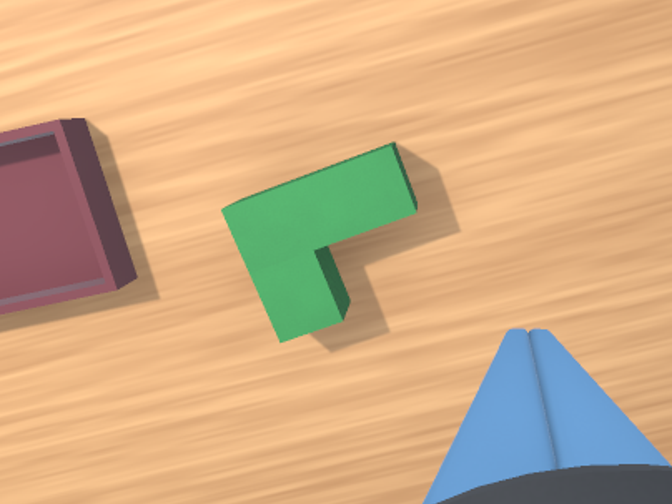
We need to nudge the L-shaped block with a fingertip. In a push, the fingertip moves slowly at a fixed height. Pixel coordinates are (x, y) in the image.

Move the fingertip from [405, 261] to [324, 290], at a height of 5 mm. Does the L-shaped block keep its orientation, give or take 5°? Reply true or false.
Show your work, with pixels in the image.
In the image, it goes mostly left.
The center of mass is at [317, 231]. Projected to the push's height, it's at [320, 227].
The push's line passes below the center of mass.
Pushing left, below the center of mass, turns it clockwise.
Answer: false
